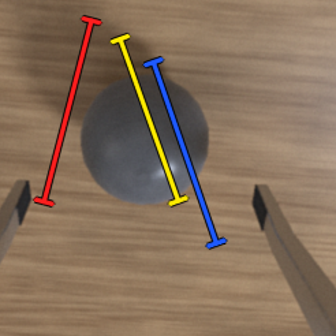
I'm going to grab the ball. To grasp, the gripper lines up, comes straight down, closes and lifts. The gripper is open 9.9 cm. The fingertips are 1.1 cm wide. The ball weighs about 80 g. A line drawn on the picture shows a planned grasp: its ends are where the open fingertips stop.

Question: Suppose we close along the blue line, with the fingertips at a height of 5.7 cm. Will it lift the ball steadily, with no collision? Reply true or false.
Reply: false
